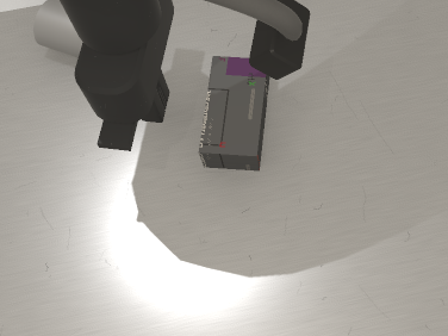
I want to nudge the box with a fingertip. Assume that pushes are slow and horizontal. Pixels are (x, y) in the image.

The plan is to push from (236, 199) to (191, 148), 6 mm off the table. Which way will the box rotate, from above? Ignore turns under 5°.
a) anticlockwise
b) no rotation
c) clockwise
c
